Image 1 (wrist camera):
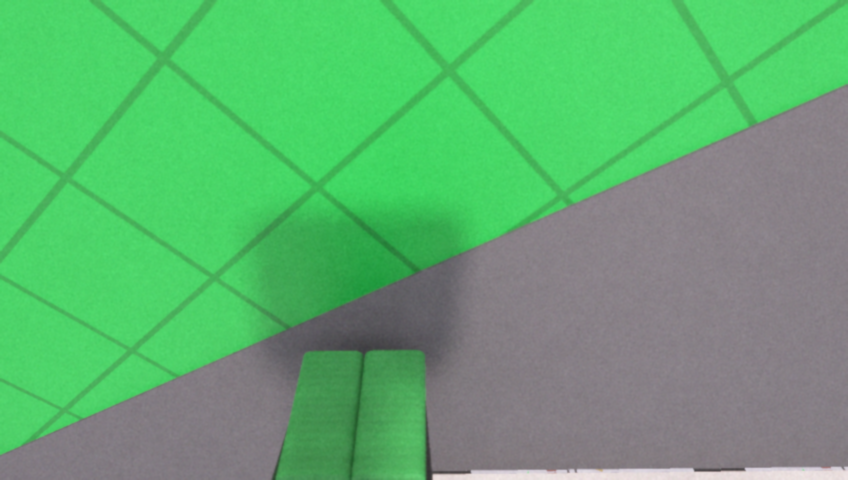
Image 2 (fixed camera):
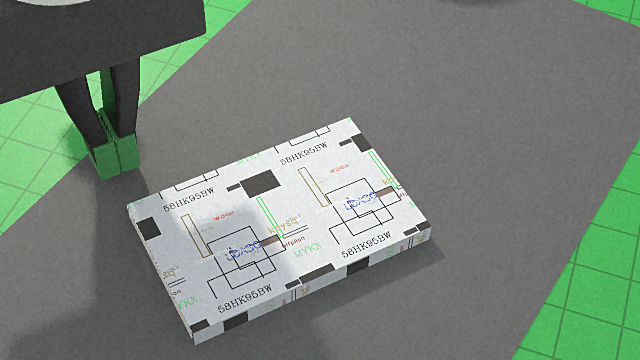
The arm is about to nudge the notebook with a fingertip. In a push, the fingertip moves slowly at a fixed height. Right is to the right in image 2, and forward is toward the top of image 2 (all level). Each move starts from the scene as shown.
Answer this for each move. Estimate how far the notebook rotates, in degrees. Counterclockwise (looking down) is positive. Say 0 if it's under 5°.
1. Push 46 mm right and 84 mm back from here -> 39
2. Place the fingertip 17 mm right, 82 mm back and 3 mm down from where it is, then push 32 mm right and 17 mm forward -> 0
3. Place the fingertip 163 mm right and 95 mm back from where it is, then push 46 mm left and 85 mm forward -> 40
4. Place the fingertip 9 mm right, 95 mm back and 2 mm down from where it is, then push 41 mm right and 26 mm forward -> 0
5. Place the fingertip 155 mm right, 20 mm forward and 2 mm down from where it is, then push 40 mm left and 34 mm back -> 0
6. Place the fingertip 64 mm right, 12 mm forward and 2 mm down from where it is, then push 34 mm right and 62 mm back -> 0
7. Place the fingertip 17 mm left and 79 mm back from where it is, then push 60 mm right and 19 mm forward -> 0
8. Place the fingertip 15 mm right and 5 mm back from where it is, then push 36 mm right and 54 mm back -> 27
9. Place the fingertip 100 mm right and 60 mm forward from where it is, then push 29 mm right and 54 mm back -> -16
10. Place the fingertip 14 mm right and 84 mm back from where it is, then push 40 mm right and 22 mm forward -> 0
